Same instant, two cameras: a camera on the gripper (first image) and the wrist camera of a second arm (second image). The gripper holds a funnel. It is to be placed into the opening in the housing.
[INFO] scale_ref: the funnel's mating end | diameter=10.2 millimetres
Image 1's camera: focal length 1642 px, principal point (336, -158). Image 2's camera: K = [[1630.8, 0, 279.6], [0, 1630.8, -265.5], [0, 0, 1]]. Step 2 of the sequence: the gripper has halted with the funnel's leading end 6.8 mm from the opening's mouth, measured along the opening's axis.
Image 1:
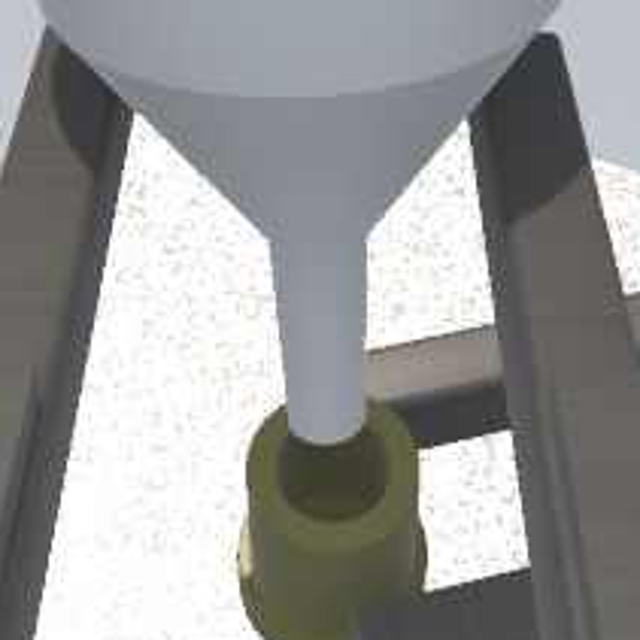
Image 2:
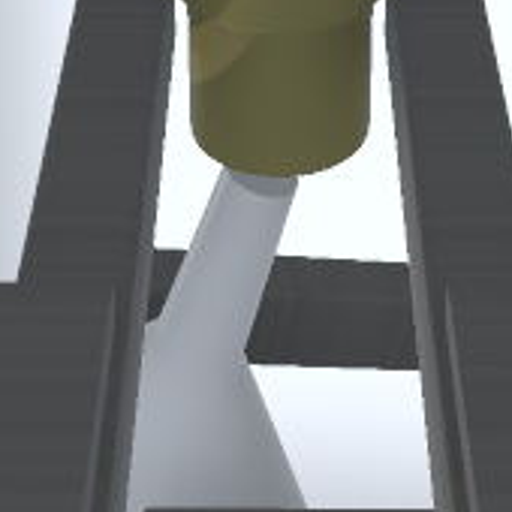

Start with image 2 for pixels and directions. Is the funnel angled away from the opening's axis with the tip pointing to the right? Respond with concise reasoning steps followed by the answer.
Tip at (261, 171)
30 mm back along its center line: (183, 383)
If it were straight, that would be at (263, 386)
The difference has a component of 79.5 px to the left
At about 8.78 px/mm, that's 79.5 / 8.78 = 9.1 mm
Its back end leans asin(9.1 / 30) = 18° that way, so its tip points to the right
Answer: yes

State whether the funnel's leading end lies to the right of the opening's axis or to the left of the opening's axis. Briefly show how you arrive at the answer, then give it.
Tip at (261, 171), opening at (280, 120)
Gap along the axis ≈ 6.8 mm
Pushed straight in, it lands at (261, 118)
Its miss has a component of 18.5 px to the left
Scale that way ≈ 9.47 px/mm
Offset = 18.5 / 9.47 = 2.0 mm
Answer: left

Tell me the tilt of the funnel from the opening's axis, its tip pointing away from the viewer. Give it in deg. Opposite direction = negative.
2
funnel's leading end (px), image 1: (326, 417)
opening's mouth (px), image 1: (333, 467)
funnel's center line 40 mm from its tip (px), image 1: (310, 89)
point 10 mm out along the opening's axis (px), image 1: (333, 416)
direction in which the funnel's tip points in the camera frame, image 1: [0.04, 0.93, 0.37]
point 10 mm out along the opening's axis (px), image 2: (280, 197)
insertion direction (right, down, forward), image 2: [0.00, -0.92, -0.39]
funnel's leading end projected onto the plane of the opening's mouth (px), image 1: (326, 451)

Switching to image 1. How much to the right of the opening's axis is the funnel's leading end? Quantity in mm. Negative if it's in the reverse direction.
-0.7

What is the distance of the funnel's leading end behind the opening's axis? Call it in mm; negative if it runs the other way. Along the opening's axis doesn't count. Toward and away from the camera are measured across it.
1.8

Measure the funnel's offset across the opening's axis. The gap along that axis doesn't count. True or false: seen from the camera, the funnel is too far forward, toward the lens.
False
